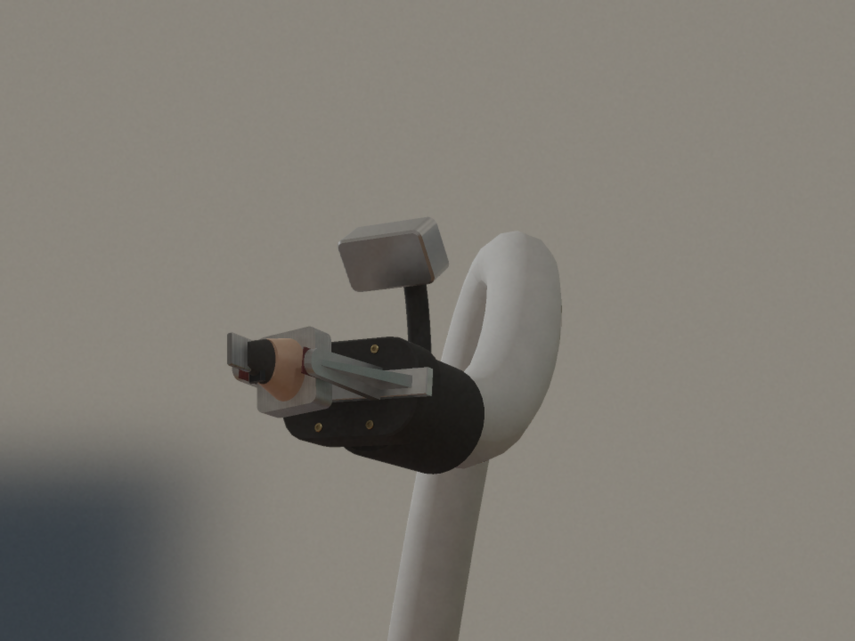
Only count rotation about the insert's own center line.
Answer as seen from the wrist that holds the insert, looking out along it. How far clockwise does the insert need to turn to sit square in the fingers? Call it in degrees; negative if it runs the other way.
-7.0
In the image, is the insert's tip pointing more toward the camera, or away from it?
Toward
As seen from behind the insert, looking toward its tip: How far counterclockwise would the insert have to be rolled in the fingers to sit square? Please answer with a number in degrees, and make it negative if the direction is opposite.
7.0
